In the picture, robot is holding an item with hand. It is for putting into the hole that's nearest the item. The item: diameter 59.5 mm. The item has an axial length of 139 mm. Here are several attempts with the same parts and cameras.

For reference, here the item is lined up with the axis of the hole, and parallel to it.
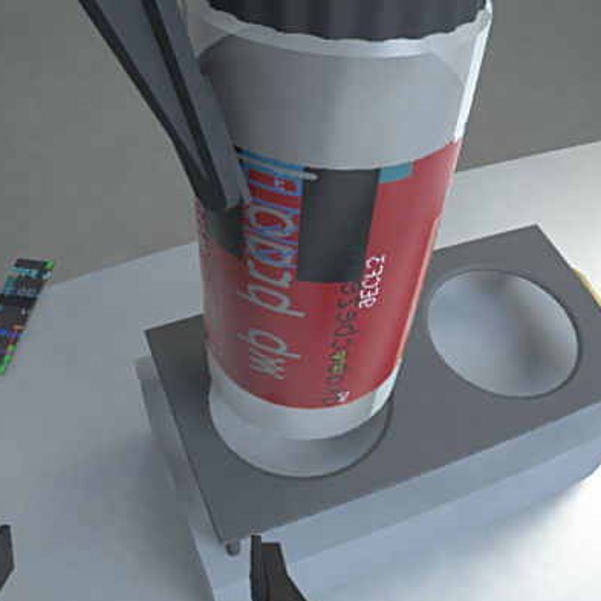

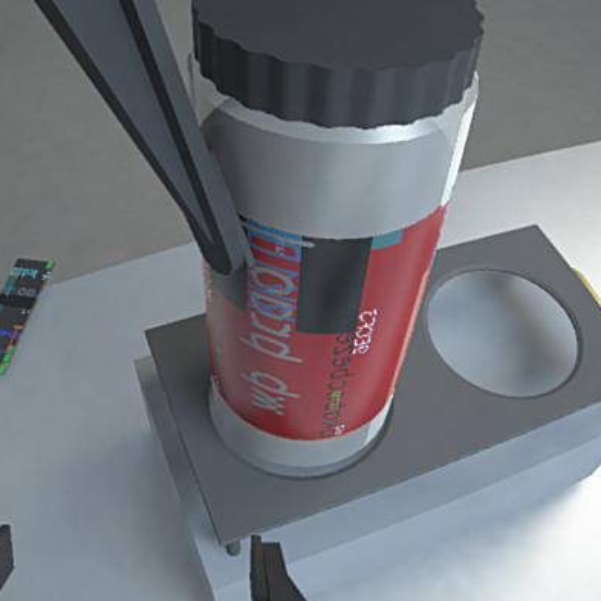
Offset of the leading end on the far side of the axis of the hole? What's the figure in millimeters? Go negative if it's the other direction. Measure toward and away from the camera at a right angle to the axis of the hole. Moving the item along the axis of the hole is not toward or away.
0
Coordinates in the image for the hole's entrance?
(299, 393)

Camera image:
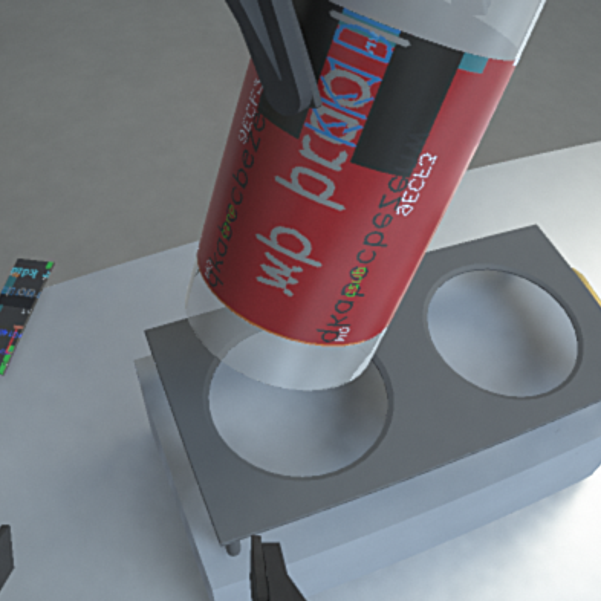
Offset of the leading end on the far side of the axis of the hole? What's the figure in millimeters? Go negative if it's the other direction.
4
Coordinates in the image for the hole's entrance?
(299, 393)

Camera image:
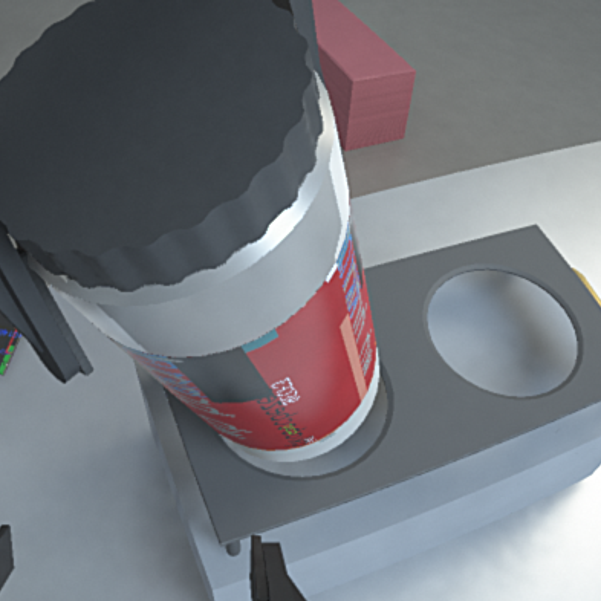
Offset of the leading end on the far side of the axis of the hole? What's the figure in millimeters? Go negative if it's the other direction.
0
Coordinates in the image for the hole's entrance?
(299, 393)

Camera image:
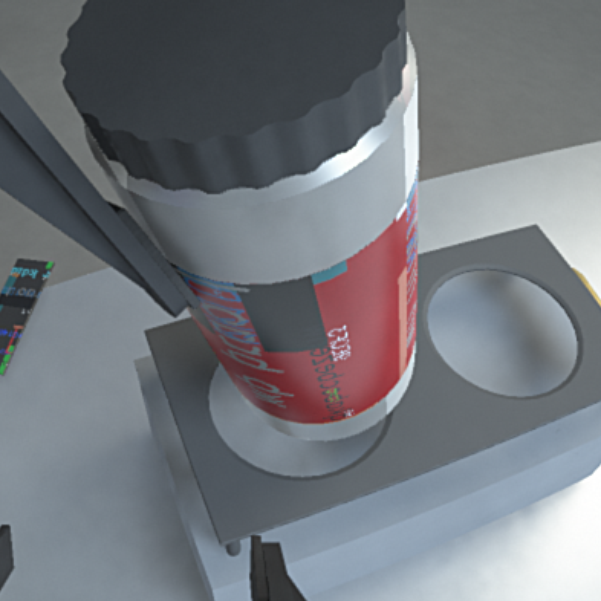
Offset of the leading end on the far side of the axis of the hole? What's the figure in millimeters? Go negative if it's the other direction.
6
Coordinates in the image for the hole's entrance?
(299, 393)

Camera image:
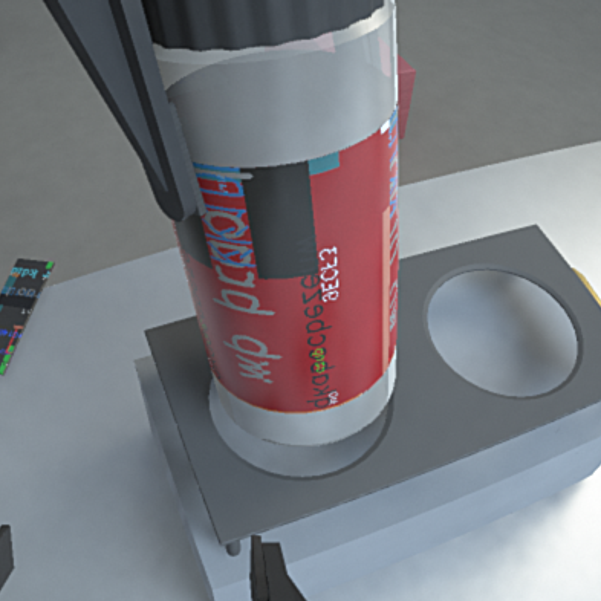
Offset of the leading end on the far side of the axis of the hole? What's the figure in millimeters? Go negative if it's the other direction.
2
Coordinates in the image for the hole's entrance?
(299, 393)

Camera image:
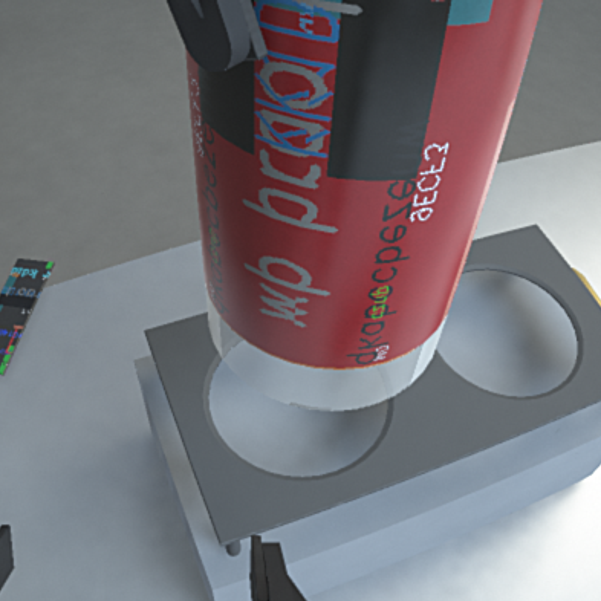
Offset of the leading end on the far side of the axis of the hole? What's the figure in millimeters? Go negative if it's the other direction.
-14
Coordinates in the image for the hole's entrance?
(299, 393)

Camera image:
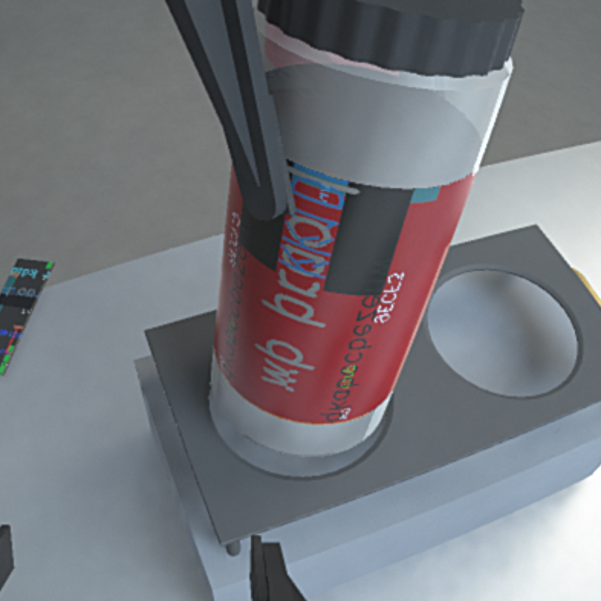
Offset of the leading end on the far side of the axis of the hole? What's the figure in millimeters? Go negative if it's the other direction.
0
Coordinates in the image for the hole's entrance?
(299, 393)
